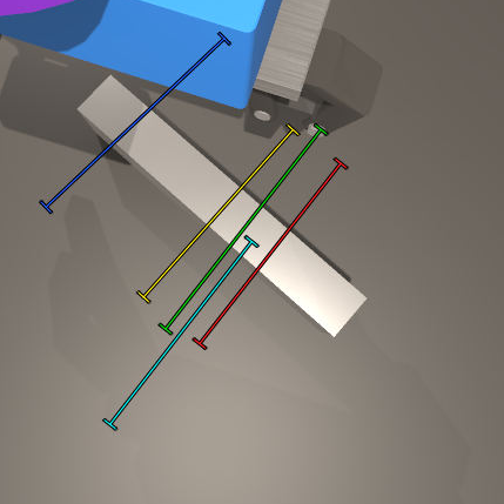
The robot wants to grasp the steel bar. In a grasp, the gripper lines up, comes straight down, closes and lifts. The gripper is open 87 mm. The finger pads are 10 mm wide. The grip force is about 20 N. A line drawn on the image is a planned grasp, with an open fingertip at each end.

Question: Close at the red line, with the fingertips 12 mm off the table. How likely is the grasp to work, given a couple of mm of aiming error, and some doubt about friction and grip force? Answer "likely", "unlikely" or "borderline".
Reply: likely
